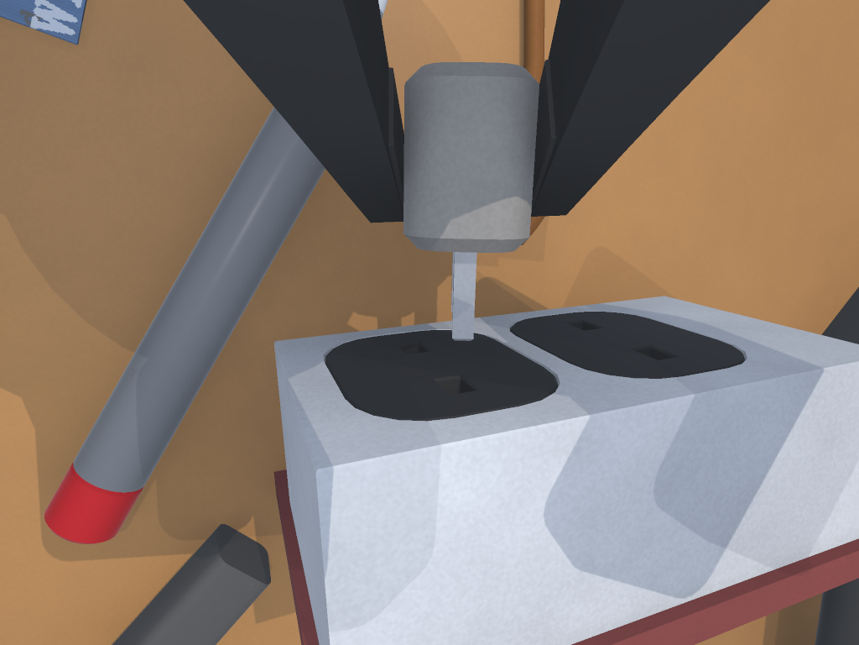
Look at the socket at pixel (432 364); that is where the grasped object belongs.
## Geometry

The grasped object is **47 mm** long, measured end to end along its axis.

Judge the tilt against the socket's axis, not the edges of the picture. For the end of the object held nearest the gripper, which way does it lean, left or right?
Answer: right
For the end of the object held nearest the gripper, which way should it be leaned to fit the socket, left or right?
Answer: left
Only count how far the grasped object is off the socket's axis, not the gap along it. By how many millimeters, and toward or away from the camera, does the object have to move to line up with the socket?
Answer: 17.8 mm toward the camera.
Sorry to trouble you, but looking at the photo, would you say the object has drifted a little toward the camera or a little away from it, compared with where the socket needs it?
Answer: away
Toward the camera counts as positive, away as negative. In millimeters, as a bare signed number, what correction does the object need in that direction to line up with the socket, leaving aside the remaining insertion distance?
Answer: 17.8
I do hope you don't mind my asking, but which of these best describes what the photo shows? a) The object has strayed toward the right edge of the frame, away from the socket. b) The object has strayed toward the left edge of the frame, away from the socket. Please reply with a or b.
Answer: a
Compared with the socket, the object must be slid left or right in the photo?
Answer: Left
